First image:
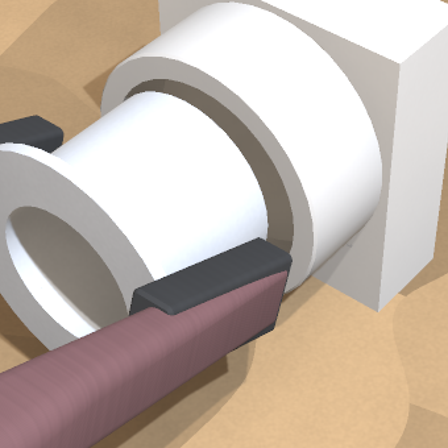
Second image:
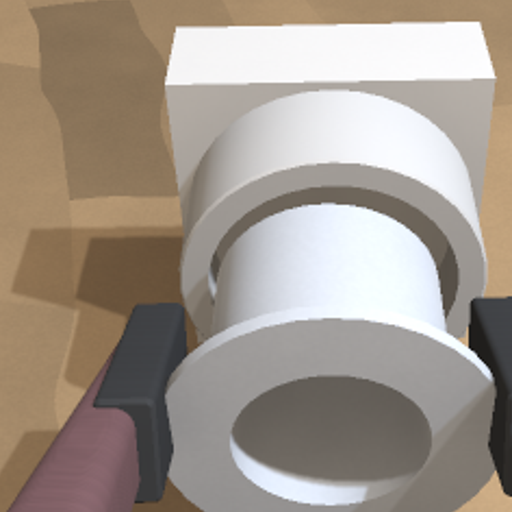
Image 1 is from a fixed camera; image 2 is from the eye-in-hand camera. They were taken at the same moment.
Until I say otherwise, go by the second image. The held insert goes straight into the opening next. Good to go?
Yes. It's lined up and straight, so guide it straight in.
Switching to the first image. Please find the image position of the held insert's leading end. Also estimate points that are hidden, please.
(188, 182)
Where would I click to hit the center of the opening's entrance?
(202, 182)
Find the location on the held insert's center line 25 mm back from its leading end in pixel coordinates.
(75, 270)
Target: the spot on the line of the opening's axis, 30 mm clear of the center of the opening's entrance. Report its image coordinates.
(68, 289)
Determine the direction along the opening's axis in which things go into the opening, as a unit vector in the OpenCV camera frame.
[0.62, -0.57, 0.54]
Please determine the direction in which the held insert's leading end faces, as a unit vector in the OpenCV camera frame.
[0.62, -0.57, 0.54]
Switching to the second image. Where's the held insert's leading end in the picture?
(327, 292)
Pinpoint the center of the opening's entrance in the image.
(333, 286)
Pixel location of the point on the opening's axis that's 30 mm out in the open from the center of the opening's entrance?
(339, 454)
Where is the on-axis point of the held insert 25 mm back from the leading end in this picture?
(330, 431)
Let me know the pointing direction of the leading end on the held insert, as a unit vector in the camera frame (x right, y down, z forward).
[0.00, -0.65, 0.76]
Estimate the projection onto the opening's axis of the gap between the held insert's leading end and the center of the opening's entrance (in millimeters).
2.3 mm
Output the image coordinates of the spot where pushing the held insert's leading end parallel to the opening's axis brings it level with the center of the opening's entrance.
(327, 281)
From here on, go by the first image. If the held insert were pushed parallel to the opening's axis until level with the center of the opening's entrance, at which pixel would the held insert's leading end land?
(198, 174)
